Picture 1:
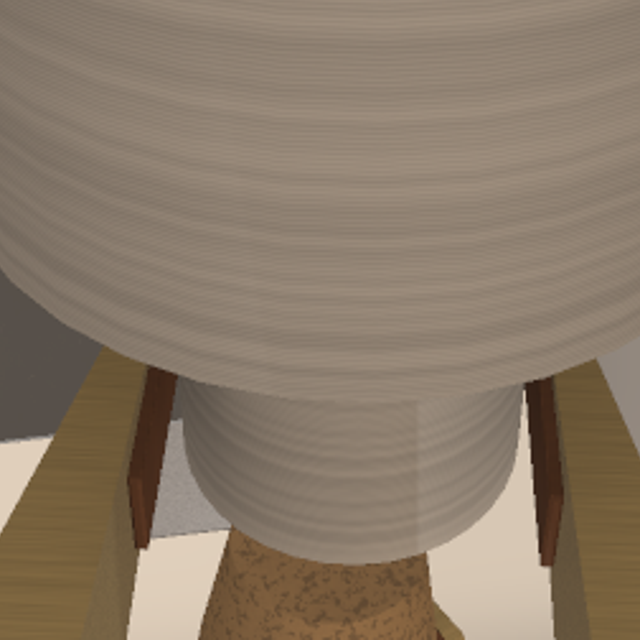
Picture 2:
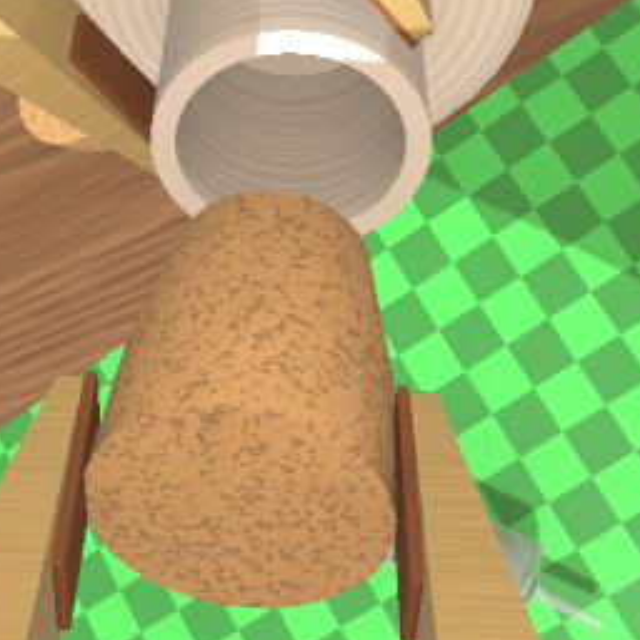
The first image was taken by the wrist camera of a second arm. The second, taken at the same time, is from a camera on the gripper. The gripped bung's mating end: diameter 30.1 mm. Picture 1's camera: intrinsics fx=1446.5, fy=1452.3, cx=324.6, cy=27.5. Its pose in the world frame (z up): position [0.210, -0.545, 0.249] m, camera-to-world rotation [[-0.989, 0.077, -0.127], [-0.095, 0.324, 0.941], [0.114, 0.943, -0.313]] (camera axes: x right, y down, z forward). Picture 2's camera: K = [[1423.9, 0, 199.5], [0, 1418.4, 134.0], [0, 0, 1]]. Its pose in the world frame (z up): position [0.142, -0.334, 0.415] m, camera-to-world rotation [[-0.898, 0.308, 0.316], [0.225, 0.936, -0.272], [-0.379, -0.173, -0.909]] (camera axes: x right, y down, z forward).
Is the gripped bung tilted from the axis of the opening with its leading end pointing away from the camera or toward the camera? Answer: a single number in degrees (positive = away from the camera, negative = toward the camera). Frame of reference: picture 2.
0
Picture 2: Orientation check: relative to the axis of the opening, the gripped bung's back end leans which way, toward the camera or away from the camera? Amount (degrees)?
0°
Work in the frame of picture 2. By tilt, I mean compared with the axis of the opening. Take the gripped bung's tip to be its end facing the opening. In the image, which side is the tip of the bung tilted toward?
Right
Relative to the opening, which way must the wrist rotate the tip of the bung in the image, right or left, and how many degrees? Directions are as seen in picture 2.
Left, 4 degrees
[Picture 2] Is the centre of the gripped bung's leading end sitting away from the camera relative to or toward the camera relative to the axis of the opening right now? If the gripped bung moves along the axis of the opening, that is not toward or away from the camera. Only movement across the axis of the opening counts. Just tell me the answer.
away
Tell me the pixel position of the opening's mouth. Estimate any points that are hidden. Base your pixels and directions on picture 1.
(350, 423)
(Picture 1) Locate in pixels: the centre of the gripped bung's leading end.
(328, 539)
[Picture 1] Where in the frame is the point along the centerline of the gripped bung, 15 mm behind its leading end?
(320, 624)
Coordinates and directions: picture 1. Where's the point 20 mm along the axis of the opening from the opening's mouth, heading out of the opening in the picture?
(348, 542)
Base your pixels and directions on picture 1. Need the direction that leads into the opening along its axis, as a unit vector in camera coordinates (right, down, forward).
[0.00, -0.85, -0.53]
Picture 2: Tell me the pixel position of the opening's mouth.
(290, 147)
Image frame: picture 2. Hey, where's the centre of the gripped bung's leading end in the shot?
(273, 263)
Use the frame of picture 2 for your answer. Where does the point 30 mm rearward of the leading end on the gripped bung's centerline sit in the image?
(245, 457)
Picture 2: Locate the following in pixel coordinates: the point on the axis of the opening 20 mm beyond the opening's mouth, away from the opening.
(287, 249)
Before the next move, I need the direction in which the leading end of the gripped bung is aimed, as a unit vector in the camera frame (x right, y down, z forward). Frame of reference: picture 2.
[0.14, -0.61, 0.78]
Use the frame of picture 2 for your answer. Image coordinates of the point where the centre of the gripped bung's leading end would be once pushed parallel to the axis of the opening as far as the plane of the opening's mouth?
(277, 158)
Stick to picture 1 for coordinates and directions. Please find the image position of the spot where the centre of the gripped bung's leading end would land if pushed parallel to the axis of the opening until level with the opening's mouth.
(328, 418)
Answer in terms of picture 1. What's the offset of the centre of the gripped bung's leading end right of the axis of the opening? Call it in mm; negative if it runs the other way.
-2
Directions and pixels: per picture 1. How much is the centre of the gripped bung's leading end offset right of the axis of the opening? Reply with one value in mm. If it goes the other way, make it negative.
-2
